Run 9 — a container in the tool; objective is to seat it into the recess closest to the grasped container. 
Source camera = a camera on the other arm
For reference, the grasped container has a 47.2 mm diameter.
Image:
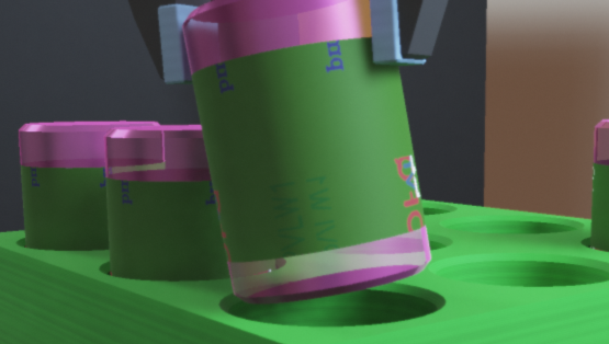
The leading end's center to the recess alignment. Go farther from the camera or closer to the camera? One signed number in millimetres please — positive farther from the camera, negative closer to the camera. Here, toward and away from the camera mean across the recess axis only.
-0.5
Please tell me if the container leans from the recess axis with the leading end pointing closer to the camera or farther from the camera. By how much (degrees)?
closer, 4 degrees
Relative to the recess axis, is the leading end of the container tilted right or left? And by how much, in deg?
right, 10 degrees
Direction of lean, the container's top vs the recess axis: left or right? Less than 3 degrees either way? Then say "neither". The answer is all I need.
left
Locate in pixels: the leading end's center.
[334, 283]
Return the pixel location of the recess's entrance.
[332, 300]
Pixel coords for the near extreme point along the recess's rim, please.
[332, 324]
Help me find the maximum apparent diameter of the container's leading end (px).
182 px
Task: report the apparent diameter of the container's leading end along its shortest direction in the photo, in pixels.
22 px
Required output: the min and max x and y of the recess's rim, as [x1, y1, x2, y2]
[228, 280, 436, 324]
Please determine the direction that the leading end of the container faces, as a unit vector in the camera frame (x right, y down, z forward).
[0.18, 0.98, 0.10]
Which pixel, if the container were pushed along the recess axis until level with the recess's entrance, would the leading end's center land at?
[334, 300]
